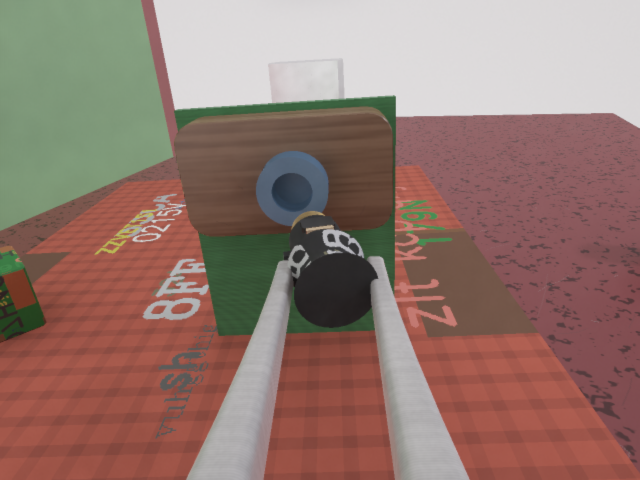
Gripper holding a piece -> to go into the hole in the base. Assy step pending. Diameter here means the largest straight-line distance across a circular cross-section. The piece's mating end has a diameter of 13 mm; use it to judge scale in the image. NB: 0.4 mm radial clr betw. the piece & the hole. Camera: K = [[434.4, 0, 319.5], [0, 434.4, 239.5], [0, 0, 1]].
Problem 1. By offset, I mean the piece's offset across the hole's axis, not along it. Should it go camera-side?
Yes.
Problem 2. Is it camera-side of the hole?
No.
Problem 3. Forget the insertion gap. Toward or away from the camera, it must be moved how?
Toward the camera
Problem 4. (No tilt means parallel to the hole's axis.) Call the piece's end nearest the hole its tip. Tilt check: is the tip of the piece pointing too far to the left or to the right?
left
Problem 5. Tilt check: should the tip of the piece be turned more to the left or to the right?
right
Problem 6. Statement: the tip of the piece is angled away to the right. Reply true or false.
false
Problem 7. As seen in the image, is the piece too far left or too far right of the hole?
Too far right
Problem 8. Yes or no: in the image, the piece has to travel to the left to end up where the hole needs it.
Yes
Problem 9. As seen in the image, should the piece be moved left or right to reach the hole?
Left
